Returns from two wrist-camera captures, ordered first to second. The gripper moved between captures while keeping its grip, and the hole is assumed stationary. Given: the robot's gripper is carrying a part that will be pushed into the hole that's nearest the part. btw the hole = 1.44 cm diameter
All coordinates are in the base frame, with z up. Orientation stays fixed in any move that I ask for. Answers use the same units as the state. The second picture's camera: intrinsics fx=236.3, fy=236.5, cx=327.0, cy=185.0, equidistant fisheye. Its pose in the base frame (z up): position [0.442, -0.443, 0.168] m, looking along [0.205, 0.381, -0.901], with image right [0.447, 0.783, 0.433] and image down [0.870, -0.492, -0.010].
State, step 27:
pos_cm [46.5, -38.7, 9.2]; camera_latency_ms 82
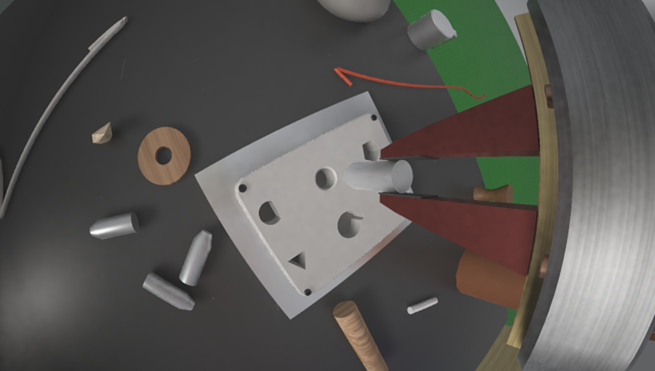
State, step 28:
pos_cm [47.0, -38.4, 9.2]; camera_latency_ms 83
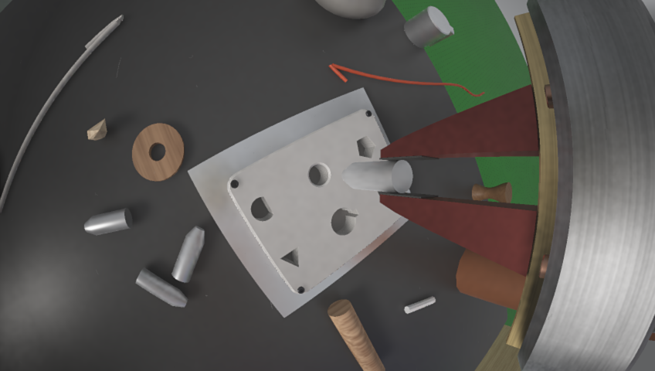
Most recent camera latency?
83 ms
